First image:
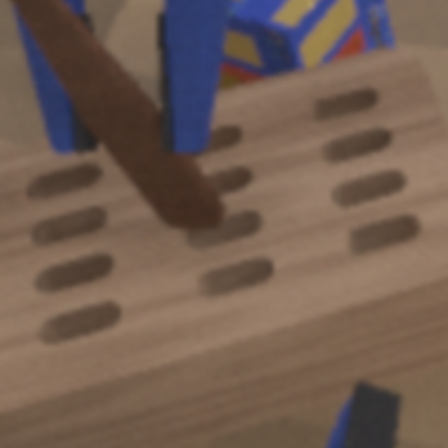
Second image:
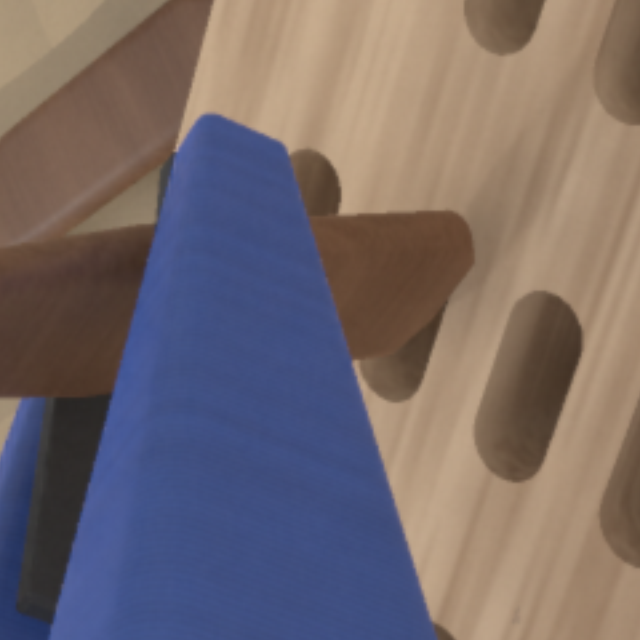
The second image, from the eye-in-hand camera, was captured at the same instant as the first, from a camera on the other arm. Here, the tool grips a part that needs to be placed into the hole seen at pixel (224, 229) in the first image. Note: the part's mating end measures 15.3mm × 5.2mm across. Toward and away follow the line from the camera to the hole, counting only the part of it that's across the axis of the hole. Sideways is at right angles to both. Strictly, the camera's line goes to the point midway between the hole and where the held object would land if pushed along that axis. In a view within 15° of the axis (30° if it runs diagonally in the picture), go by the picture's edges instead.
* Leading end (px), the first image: (201,224)
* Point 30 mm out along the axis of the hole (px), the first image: (186,146)
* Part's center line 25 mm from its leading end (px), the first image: (154,160)
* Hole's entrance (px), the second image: (406,310)
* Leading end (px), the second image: (440,281)
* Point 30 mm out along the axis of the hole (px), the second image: (167,378)
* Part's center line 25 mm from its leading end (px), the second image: (255,298)
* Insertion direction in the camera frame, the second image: [0.65, -0.12, 0.75]
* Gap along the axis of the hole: 0.7 mm
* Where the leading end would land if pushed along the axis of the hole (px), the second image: (445,280)
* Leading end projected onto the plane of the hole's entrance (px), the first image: (202,225)
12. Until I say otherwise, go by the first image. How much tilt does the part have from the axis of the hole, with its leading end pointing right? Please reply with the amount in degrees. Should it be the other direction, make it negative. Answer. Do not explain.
+7.1
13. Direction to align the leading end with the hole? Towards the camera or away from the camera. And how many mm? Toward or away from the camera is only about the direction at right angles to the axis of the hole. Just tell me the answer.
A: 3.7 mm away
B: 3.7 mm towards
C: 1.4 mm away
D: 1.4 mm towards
B
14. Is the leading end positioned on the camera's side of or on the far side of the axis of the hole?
Far side
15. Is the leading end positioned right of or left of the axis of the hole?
Left
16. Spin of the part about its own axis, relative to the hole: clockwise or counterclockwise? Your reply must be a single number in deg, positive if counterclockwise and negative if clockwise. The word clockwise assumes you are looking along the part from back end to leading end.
-16.5
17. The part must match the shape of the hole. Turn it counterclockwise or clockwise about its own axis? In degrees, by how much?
16.5° counterclockwise
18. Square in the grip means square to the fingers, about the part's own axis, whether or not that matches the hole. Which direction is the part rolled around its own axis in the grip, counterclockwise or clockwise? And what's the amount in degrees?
3.5° counterclockwise
